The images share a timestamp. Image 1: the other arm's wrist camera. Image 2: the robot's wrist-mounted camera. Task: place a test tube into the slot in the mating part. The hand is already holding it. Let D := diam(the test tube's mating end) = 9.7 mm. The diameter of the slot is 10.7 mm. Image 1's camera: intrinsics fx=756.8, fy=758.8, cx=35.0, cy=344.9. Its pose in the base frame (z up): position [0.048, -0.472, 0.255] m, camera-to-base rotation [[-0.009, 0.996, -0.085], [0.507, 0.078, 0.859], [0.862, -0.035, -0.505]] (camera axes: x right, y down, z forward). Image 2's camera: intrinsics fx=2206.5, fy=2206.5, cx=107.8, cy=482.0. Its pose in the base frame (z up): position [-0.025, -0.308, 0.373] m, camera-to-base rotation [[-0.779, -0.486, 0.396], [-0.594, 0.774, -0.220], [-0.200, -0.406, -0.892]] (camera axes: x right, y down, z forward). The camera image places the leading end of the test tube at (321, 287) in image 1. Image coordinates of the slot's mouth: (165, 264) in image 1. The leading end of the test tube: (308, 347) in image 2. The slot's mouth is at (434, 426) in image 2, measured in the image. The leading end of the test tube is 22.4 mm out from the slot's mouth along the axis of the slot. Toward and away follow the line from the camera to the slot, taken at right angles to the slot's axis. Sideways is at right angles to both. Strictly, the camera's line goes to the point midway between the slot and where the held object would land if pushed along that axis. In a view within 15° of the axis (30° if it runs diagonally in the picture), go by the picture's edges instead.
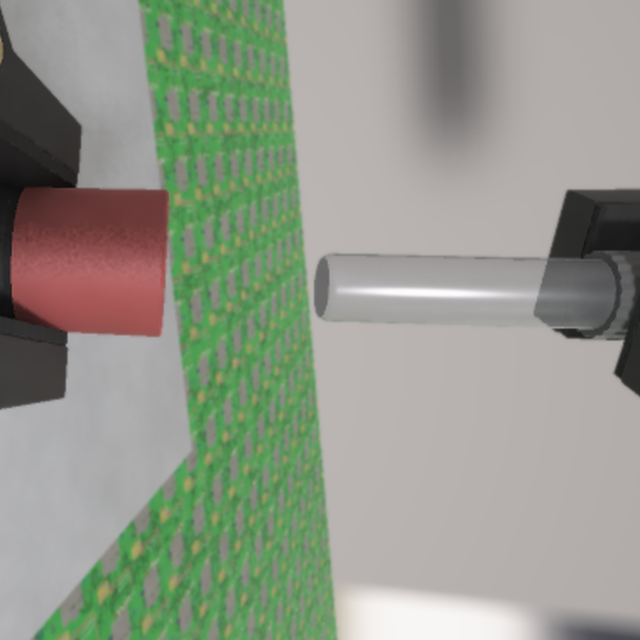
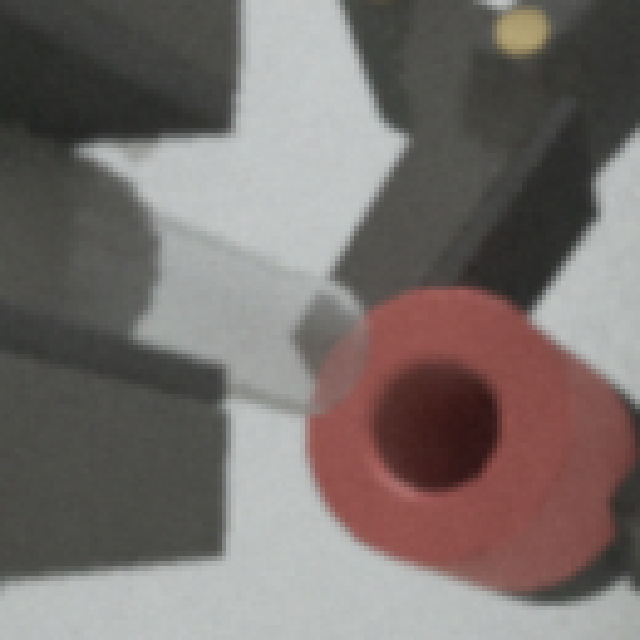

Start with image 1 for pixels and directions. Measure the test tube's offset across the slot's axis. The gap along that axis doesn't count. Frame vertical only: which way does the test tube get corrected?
Toward the top
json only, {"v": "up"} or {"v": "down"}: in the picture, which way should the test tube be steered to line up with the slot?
{"v": "up"}
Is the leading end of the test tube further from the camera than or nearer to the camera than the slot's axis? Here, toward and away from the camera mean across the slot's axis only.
Nearer
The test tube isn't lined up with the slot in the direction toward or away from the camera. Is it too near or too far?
Too near
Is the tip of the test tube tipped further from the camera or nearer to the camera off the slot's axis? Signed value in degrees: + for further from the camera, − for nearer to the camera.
-4
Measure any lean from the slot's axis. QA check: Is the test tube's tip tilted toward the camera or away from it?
The tip is tilted 4° toward the camera.
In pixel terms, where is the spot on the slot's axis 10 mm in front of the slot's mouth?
(233, 266)
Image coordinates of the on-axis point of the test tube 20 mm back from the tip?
(467, 291)
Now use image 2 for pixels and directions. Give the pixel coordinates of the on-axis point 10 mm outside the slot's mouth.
(392, 404)
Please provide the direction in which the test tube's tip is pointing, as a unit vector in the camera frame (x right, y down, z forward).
[0.45, 0.07, 0.89]
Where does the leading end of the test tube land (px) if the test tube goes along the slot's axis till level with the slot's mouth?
(410, 402)
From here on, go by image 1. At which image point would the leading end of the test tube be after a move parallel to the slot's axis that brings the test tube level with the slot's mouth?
(164, 281)
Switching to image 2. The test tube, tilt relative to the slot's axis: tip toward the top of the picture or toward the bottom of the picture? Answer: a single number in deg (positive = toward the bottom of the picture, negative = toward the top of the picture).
-4
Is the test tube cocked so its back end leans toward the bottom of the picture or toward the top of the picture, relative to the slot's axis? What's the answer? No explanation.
Down
